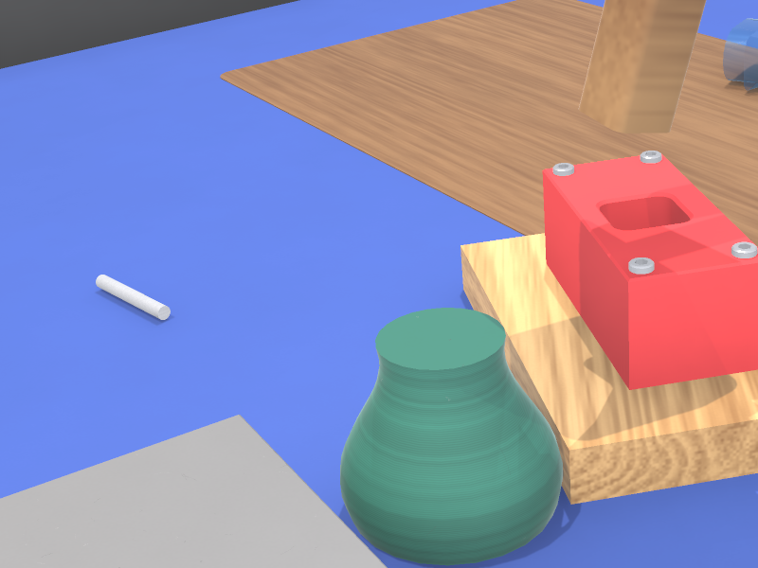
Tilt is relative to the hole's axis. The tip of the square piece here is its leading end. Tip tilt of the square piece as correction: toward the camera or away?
As correction, the tip should be tilted 4° away from the camera.
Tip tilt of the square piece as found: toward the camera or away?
As found, the tip is tilted 4° toward the camera.
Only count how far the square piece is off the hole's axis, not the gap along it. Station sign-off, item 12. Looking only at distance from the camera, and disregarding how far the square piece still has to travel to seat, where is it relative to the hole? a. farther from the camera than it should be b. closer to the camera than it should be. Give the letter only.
b
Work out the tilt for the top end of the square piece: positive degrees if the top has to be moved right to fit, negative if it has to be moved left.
-15°
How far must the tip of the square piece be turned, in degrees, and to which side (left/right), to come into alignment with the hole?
15 degrees, right
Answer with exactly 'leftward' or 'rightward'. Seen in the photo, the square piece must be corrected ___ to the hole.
rightward
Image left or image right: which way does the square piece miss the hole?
Image left
